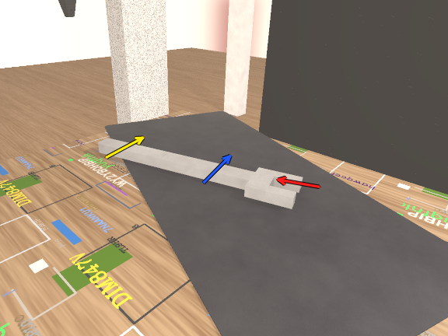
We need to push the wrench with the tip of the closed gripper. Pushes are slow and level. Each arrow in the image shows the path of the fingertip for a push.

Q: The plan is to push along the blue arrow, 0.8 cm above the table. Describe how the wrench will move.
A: It slides, and turns counterclockwise by about 25° (seen from above).
